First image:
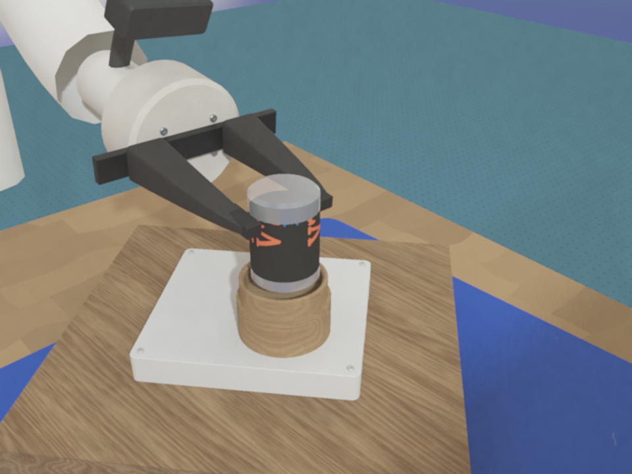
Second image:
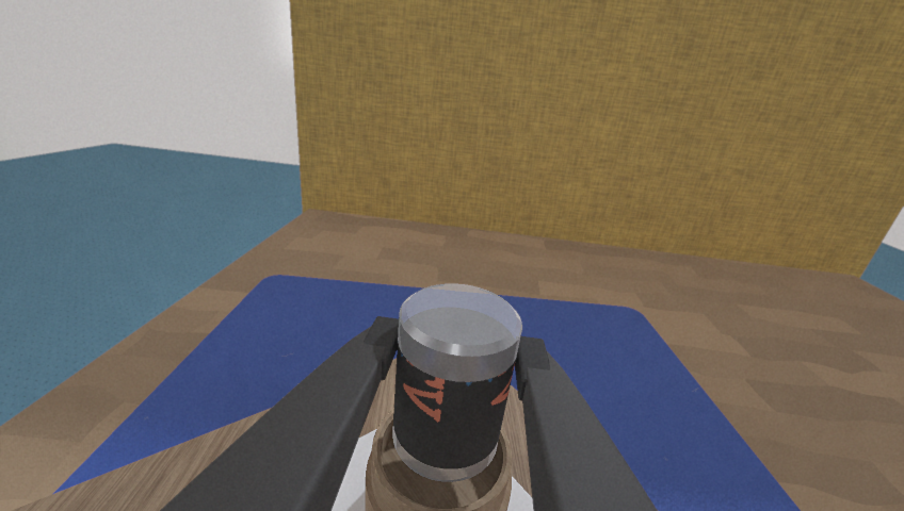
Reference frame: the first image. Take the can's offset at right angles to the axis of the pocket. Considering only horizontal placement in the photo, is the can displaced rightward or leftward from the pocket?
It's displaced rightward.
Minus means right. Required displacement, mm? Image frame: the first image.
1.1 mm
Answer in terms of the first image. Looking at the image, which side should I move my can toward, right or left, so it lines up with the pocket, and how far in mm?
Left, 1.1 mm
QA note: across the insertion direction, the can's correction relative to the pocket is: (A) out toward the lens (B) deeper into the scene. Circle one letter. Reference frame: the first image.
B
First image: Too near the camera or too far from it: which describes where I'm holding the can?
Too near the camera.
